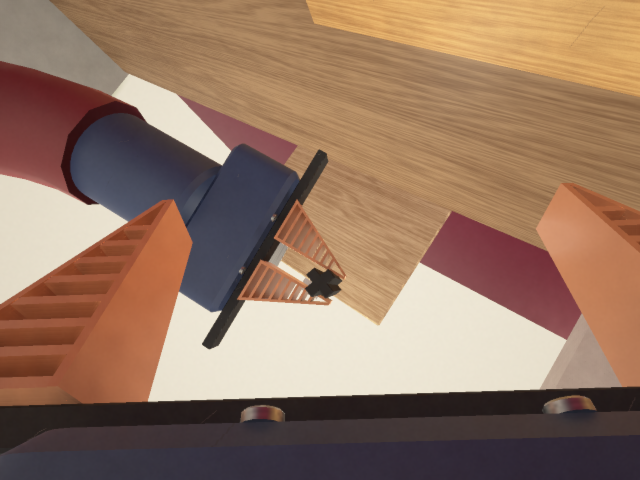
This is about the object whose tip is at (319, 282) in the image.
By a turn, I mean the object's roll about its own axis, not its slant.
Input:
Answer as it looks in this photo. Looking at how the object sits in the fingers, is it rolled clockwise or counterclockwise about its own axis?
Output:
Clockwise
